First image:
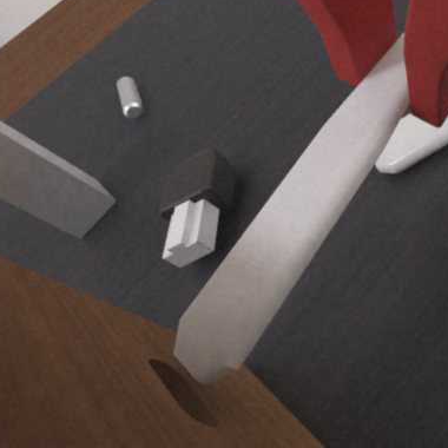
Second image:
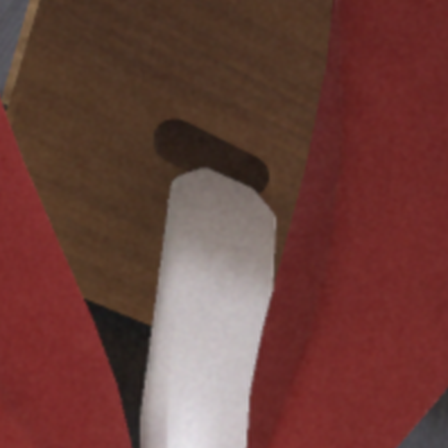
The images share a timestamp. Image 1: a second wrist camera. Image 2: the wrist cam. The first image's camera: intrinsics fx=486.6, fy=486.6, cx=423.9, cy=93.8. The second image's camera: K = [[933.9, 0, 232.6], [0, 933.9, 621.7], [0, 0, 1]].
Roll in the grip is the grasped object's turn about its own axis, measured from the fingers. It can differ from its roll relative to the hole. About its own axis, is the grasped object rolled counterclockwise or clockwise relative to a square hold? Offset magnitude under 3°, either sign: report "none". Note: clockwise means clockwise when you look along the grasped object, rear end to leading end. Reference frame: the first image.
Clockwise

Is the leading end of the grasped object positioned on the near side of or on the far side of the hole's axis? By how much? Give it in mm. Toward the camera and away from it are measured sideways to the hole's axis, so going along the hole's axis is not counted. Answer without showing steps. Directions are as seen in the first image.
3.2 mm to the far side

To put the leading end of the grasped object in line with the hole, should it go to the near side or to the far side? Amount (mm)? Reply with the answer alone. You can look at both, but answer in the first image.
3.2 mm to the near side

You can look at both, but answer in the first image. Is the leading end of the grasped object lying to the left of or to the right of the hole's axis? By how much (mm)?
0.9 mm left

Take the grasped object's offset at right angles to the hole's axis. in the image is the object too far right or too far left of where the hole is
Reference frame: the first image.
too far left

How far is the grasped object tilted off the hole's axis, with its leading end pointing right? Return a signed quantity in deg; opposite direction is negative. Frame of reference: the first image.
1

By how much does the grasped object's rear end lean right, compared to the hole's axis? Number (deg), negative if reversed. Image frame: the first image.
-1

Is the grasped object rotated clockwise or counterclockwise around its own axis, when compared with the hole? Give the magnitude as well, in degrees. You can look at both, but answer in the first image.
2° counterclockwise
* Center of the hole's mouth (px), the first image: (182, 390)
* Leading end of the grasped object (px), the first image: (190, 368)
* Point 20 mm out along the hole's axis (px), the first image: (269, 268)
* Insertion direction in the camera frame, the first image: [-0.52, 0.75, -0.41]
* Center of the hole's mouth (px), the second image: (211, 159)
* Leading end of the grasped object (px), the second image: (225, 186)
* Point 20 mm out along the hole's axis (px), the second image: (199, 259)
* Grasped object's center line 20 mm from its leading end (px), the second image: (216, 287)
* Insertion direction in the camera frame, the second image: [0.07, -0.88, 0.47]
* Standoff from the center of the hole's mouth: 2.2 mm
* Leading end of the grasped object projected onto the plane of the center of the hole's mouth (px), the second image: (226, 176)
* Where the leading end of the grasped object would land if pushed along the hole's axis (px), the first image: (180, 382)

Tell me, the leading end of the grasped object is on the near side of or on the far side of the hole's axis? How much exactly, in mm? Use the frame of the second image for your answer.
2.4 mm to the far side

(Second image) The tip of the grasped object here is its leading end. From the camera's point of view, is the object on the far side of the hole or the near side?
The far side
